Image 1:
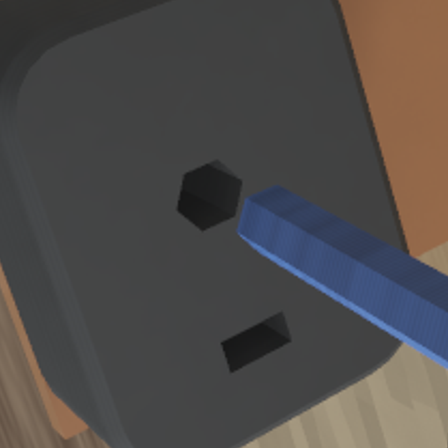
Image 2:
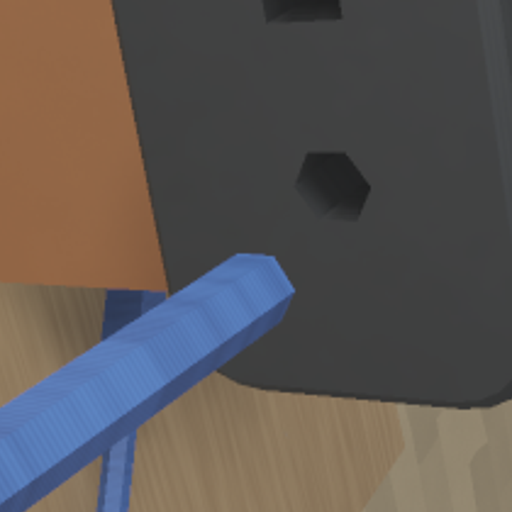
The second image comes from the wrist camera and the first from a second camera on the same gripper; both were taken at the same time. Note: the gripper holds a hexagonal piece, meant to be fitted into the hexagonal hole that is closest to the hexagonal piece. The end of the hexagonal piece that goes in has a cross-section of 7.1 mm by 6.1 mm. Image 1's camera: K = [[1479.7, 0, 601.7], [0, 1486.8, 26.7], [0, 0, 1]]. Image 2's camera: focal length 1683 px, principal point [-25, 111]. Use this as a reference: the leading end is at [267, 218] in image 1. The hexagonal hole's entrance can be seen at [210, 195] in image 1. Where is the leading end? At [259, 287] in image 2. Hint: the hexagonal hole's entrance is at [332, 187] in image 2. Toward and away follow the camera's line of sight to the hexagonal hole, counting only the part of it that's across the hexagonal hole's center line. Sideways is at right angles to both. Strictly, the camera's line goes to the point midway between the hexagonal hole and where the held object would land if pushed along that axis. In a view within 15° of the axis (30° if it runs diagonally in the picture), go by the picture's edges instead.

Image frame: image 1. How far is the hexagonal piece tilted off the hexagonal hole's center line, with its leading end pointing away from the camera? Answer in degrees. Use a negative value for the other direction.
-4

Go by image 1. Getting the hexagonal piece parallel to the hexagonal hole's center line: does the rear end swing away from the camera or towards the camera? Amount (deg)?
towards, 4 deg

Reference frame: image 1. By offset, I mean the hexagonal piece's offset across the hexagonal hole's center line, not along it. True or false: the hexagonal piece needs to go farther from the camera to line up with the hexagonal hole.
True

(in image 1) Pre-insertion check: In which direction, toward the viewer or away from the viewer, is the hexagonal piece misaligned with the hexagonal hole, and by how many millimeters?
Toward the viewer, 3 mm

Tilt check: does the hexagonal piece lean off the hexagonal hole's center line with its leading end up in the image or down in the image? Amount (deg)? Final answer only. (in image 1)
up, 2 deg

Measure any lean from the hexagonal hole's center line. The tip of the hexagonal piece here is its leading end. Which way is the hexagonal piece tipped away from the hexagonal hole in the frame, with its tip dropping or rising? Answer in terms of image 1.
rising
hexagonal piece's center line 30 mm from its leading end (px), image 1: [431, 312]
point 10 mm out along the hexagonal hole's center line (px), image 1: [247, 214]
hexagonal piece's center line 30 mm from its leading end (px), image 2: [68, 419]
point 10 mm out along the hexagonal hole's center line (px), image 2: [286, 225]
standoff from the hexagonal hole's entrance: 19 mm
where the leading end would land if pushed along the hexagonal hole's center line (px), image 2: [348, 209]
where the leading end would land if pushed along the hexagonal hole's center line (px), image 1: [193, 181]

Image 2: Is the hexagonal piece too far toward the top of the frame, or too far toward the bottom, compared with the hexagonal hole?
Too far toward the bottom
